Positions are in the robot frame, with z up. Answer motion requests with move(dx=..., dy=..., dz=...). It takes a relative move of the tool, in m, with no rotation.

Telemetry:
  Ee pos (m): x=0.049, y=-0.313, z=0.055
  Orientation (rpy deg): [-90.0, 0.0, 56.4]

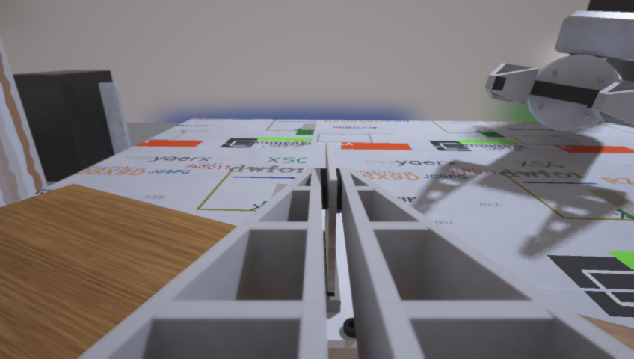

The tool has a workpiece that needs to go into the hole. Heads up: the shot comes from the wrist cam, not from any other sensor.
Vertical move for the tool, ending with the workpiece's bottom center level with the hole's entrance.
move(dx=0.000, dy=0.000, dz=-0.002)

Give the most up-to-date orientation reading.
[-90.0, 0.0, 56.4]
